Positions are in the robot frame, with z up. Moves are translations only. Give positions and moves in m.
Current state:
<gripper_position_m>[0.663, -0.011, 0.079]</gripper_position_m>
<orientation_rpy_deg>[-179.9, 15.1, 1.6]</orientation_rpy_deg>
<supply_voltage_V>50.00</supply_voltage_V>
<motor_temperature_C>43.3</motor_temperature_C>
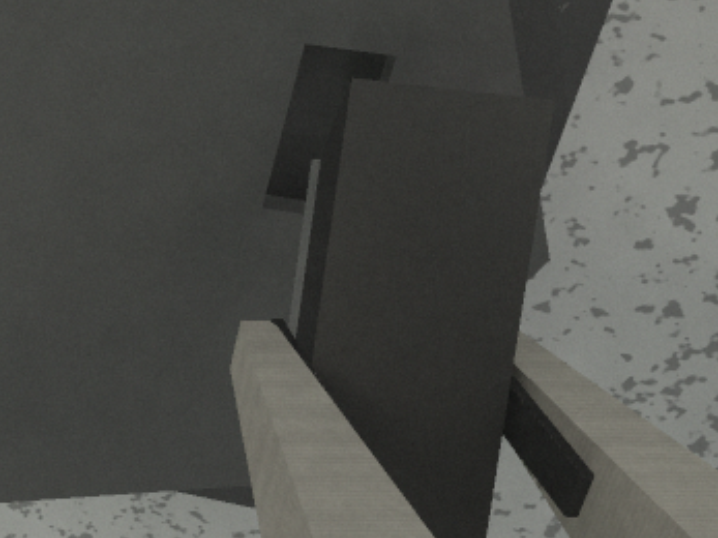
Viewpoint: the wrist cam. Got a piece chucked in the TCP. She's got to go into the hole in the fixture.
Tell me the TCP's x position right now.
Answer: 0.663
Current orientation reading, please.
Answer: [-179.9, 15.1, 1.6]
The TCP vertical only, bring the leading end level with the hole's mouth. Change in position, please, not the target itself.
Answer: [0.000, 0.000, -0.010]
